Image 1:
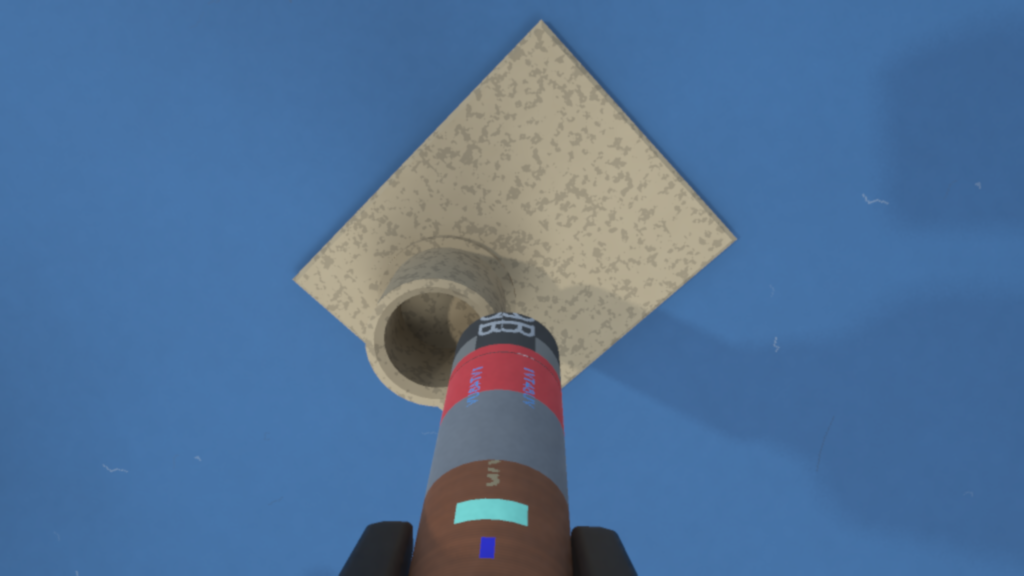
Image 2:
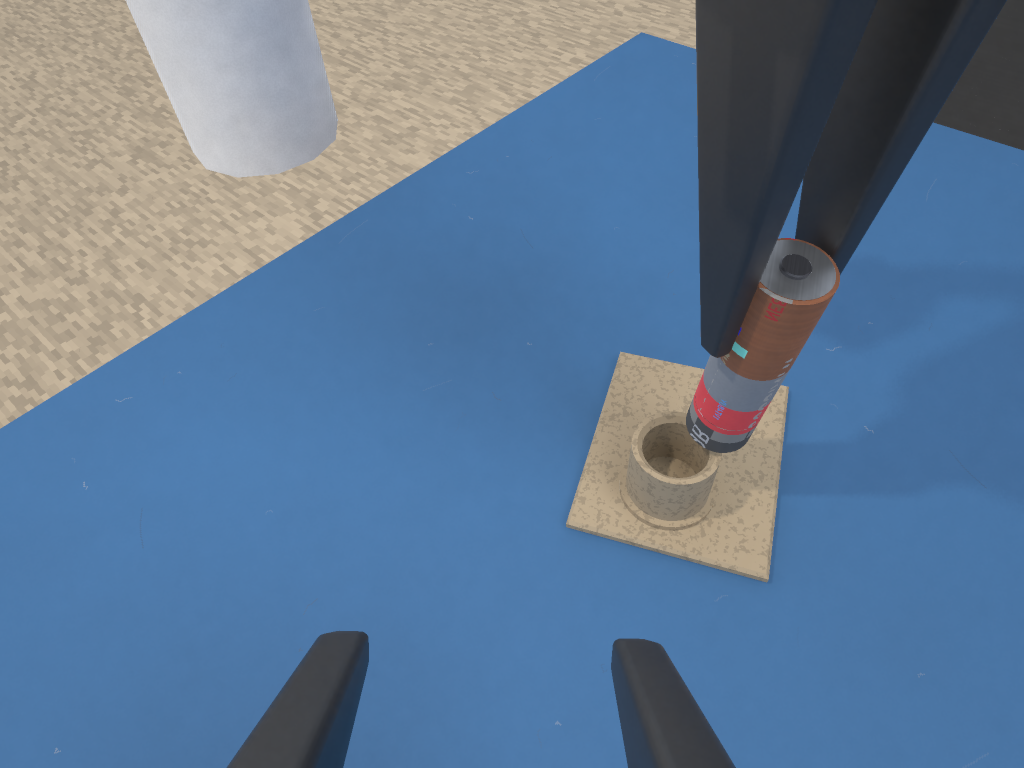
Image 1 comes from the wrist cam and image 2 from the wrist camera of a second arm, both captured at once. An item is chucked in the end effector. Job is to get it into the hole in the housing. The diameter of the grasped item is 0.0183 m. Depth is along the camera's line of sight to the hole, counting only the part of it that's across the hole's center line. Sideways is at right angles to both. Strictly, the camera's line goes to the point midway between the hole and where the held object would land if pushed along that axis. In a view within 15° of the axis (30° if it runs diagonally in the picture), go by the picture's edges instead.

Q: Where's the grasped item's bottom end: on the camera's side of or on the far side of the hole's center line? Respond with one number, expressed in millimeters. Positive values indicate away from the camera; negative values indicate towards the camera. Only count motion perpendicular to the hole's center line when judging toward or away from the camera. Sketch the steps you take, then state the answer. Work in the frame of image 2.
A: Image 2: tip at (718, 424), hole at (676, 446)
Image 1: tip at (507, 356), hole at (434, 344)
Let g be the gap along the axis, d the offset away from image 2's camera, and s the offset to the right in image 2
s ≈ 9.4 mm
In image 2 it looks 8.8 mm out along the axis: 0.58 g + 0.81 d - 0.03 s = 8.8
In image 1 it looks -1.4 mm out along the axis: 0.42 g - 0.77 d + 0.48 s = -1.4
Solving: g = 2.8 mm, d = 9.2 mm
So: +9.2
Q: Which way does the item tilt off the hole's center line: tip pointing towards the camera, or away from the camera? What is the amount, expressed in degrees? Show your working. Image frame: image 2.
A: If it were straight, the item would be seen about 38° from end-on
It's seen about 33° from end-on
Its tail end leans 38 - 33 = 5° towards the camera, so its tip points away from the camera
So: Away, 5°
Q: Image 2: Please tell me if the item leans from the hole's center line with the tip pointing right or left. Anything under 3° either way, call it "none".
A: Left
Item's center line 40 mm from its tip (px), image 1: (494, 535)
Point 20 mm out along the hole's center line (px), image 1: (418, 399)
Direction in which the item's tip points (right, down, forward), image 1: [0.03, -0.44, 0.90]
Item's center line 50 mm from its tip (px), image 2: (771, 314)
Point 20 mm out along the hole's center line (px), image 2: (686, 402)
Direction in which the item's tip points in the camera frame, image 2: [0.01, 0.54, 0.84]
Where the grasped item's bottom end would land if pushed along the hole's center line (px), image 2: (716, 430)
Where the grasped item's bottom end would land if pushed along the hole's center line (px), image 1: (507, 350)
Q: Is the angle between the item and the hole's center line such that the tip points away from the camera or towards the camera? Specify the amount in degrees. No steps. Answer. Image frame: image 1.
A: Towards, 7°
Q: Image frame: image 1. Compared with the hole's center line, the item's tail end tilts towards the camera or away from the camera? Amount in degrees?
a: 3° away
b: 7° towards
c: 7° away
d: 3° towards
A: c
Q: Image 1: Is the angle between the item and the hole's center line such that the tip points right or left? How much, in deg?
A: 0°
